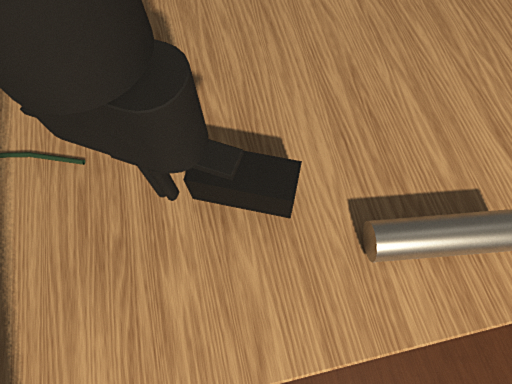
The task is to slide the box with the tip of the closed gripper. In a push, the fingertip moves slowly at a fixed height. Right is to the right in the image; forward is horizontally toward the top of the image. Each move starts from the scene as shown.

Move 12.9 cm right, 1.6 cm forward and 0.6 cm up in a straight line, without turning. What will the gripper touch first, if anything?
Nothing

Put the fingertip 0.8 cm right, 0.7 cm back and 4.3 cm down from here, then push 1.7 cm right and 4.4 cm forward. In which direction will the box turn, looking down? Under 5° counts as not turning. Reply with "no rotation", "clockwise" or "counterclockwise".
clockwise

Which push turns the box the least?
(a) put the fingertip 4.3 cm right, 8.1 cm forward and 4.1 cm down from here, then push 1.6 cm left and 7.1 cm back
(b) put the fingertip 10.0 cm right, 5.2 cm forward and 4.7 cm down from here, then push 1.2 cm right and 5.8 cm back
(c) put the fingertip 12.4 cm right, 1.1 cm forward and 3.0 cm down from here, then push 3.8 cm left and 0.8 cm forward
(c)
